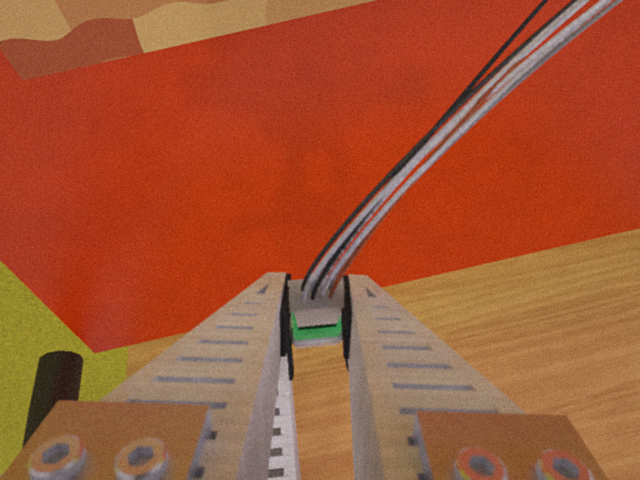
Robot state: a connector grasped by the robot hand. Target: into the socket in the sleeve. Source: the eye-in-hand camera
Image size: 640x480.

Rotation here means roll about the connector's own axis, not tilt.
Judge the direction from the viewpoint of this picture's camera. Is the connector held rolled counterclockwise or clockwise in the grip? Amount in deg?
7° counterclockwise
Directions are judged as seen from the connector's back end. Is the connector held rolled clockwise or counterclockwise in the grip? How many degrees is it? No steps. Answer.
7° counterclockwise
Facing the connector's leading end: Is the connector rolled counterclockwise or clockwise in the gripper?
clockwise
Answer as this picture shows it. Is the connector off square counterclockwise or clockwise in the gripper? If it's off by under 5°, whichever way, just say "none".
counterclockwise
